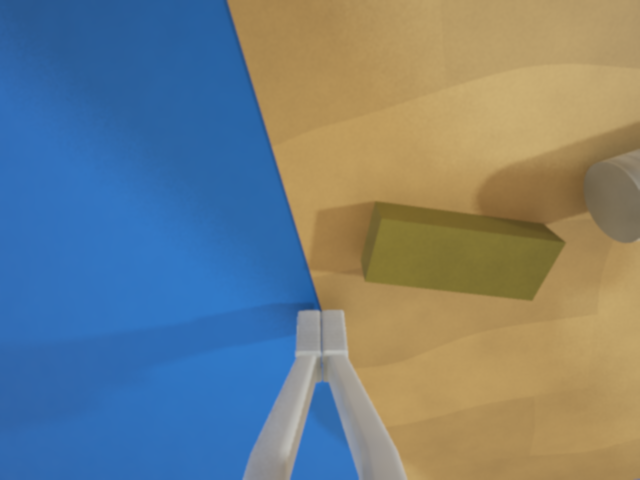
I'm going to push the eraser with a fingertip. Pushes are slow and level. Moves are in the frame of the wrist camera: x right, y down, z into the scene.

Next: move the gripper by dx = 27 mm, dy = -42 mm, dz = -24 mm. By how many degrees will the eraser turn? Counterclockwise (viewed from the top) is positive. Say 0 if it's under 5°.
-49
